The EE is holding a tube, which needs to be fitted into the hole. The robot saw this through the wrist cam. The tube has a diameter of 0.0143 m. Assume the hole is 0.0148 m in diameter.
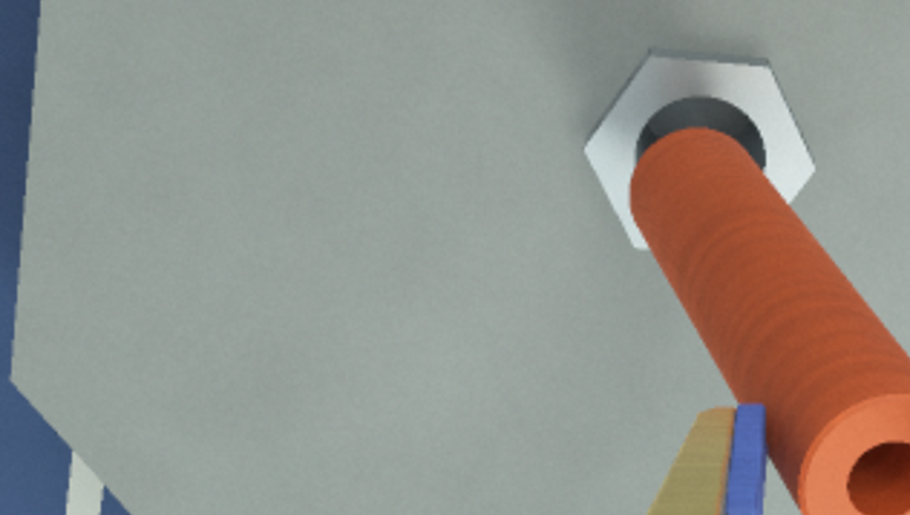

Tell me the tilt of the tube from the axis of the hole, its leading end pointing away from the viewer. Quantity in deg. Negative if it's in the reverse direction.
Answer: 1

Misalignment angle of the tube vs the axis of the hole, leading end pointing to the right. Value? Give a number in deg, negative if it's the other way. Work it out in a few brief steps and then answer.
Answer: Leading end at [694, 192]
50 mm back along its center line: [818, 376]
If it were straight, that would be at [702, 399]
The difference has a component of 117.3 px to the right
At about 11.7 px/mm, that's 117.3 / 11.7 = 10.0 mm
Its rear end leans asin(10.0 / 50) = 12° that way, so its leading end points to the left
=> -12

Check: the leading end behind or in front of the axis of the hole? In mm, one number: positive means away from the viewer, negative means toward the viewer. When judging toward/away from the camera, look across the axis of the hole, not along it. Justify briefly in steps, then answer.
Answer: Leading end at [694, 192], hole at [700, 159]
Gap along the axis ≈ 11.8 mm
Pushed straight in, it lands at [692, 155]
Its miss has a component of 4.6 px toward the viewer
Scale that way ≈ 8.45 px/mm
Offset = 4.6 / 8.45 = 0.5 mm
=> -0.5

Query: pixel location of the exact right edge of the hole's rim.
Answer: [765, 156]

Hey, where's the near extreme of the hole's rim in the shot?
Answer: [697, 96]

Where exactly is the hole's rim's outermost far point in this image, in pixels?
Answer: [703, 220]

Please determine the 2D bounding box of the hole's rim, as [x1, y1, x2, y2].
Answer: [634, 96, 765, 220]

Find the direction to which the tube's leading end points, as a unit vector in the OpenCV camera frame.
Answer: [-0.26, -0.42, 0.87]

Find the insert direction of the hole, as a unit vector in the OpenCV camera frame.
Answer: [-0.07, -0.46, 0.89]
